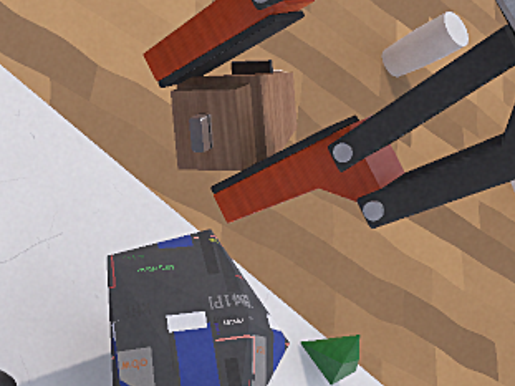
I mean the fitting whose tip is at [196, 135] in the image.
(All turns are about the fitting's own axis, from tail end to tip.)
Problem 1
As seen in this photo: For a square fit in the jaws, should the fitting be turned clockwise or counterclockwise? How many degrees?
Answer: Counterclockwise, 26°
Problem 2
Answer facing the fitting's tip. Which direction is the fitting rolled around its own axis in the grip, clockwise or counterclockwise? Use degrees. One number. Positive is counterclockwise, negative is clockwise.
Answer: -26
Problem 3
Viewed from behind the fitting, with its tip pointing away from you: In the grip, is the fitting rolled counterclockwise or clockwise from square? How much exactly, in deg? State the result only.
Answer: Counterclockwise, 26°
